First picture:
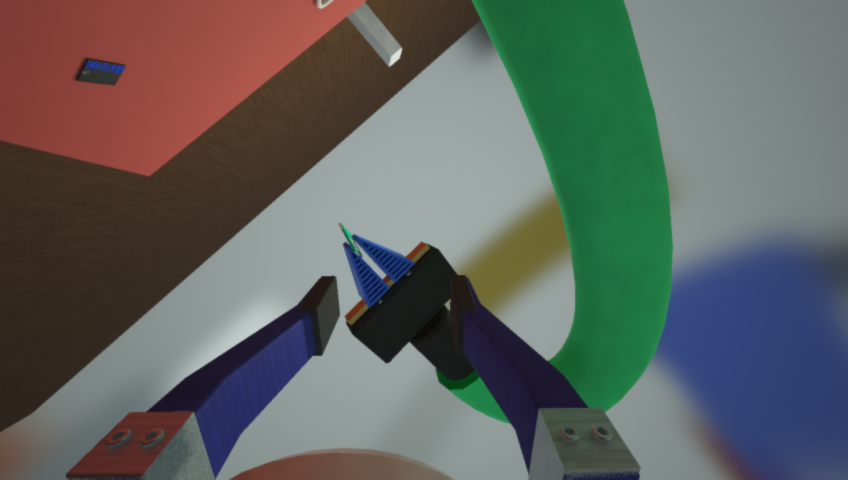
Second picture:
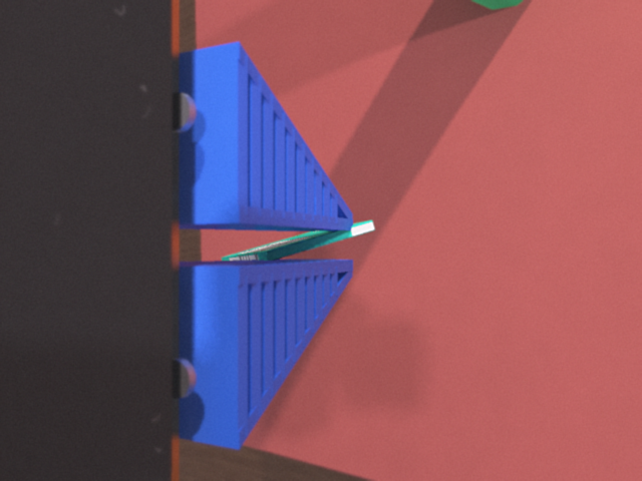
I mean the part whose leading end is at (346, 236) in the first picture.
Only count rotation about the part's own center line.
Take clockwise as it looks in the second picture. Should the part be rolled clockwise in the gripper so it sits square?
Yes

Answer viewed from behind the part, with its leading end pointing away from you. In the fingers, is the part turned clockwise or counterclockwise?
Counterclockwise
